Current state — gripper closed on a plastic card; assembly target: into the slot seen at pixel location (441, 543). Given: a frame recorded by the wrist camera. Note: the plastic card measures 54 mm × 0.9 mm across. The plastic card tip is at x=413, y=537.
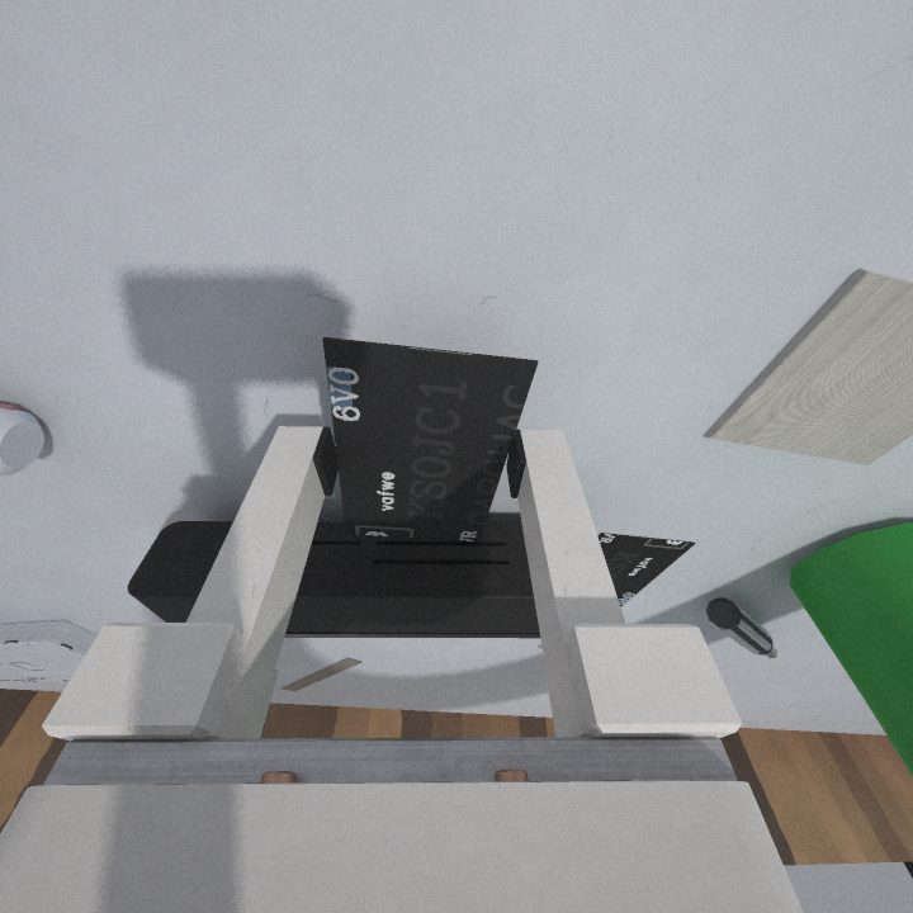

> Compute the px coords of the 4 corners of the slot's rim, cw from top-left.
x=377, y=541, x=504, y=541, x=505, y=545, x=376, y=545
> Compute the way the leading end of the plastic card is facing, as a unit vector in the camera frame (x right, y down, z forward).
[-0.13, 0.70, 0.70]
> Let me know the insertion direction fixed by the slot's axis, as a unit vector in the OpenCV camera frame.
[-0.02, 0.71, 0.71]
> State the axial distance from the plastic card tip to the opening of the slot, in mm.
6.7 mm
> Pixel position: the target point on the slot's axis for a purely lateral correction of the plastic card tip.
x=441, y=534
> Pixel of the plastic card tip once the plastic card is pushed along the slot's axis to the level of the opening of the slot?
x=414, y=546
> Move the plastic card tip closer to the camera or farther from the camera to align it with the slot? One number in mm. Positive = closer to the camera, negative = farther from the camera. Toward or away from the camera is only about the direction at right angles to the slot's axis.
-0.6
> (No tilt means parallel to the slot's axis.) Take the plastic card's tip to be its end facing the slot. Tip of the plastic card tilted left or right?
Left
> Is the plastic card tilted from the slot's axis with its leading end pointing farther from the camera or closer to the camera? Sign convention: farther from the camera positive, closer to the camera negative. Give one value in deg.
1
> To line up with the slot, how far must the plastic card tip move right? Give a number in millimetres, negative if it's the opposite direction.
11.4
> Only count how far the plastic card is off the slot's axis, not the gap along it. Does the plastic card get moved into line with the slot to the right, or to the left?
right
